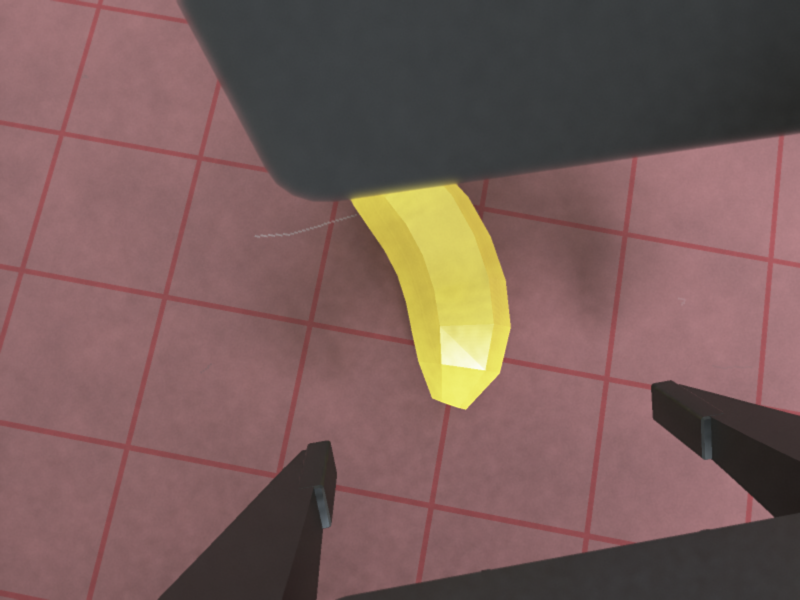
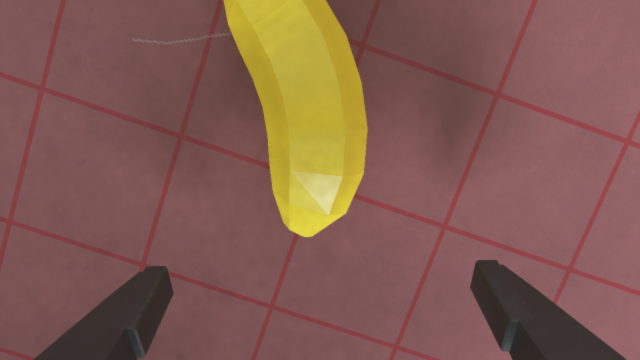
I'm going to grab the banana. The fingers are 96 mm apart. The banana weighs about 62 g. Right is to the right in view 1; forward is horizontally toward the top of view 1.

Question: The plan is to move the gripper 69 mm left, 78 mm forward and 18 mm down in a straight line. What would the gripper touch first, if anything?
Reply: The banana
